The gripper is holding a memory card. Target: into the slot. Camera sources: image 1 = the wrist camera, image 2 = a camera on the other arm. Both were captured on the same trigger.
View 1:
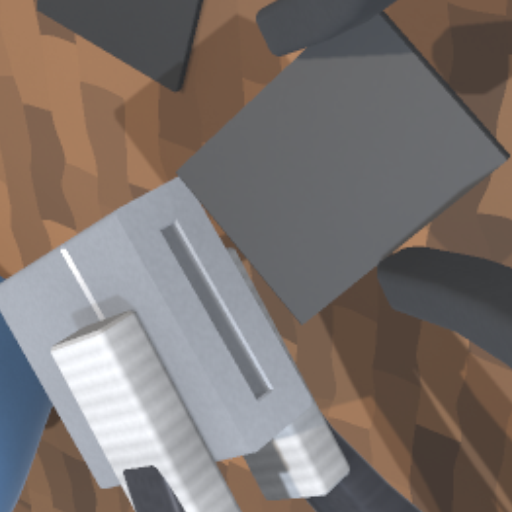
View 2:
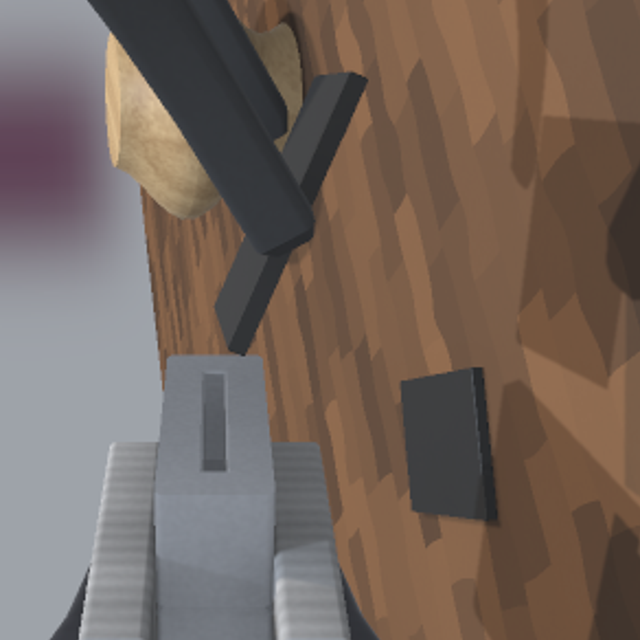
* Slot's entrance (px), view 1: (216, 309)
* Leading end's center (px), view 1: (240, 246)
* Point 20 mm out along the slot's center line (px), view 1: (316, 266)
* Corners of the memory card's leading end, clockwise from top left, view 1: (174, 172), (181, 169), (306, 320), (301, 326)
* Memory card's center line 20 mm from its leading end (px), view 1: (358, 143)
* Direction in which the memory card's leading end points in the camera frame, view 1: [-0.68, 0.63, 0.39]
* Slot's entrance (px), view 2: (214, 416)
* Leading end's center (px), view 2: (227, 330)
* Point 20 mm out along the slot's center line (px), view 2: (214, 253)
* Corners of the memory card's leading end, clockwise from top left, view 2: (213, 307), (228, 313), (244, 357), (226, 350)
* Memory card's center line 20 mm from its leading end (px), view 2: (296, 174)
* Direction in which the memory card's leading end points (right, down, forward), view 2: [-0.40, 0.90, 0.16]
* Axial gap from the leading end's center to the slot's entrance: 8.4 mm
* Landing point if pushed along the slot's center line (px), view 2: (227, 394)
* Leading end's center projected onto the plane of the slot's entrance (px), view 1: (202, 265)

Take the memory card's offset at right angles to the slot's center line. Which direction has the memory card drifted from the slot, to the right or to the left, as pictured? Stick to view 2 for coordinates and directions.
It has drifted to the right.

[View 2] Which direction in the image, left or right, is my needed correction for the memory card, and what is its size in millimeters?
Left, 1.5 mm

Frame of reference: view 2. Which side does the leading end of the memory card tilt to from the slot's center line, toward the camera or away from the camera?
Toward

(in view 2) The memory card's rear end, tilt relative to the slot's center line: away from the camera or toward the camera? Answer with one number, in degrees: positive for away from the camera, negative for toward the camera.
12.6

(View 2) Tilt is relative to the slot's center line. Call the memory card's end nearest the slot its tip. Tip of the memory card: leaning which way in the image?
Left

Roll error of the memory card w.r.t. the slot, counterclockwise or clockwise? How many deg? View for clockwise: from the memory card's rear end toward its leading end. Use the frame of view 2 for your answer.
1.3 degrees counterclockwise

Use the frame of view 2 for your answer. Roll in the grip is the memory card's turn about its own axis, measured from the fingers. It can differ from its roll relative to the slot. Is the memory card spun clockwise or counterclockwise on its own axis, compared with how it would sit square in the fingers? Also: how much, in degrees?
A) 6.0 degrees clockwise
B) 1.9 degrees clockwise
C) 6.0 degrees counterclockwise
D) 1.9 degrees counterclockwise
A

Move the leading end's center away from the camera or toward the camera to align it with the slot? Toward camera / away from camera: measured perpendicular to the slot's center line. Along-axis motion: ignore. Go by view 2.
Toward

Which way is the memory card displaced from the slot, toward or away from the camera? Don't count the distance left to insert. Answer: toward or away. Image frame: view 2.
away

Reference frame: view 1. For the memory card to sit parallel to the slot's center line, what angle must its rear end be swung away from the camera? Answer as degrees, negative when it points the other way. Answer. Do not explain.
-22.6

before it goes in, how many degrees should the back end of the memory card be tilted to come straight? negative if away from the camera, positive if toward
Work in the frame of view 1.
+22.6°
